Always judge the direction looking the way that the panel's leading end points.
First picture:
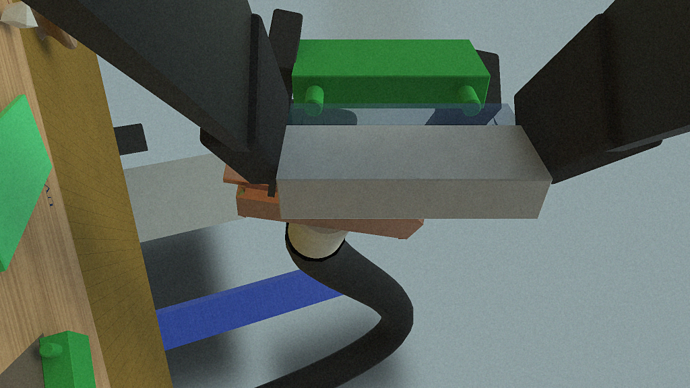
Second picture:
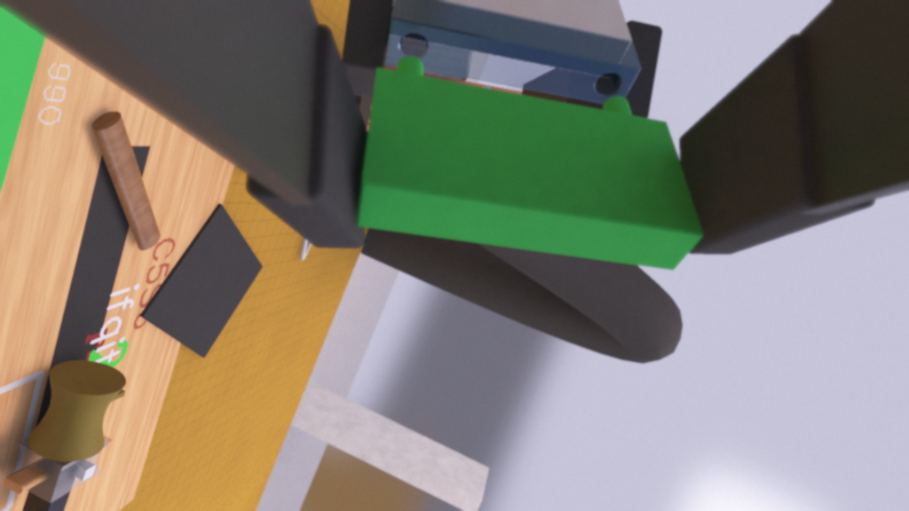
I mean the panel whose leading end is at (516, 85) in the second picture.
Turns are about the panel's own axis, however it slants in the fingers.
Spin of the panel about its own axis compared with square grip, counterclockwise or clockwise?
Clockwise

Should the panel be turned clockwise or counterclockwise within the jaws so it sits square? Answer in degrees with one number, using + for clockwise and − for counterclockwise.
-12
